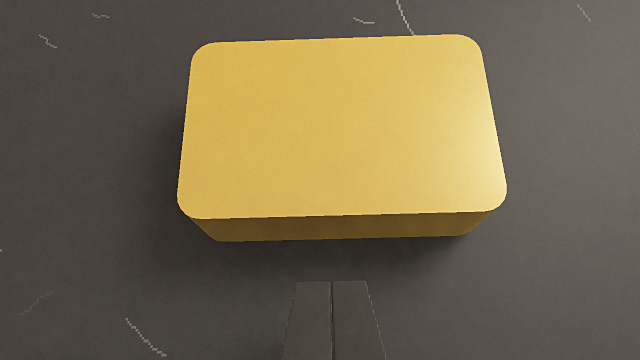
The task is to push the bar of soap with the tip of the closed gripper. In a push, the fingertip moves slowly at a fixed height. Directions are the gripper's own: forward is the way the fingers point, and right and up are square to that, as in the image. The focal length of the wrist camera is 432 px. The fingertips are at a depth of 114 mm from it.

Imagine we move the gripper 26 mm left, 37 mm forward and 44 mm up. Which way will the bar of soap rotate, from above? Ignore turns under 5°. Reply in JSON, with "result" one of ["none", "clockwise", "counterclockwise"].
{"result": "clockwise"}
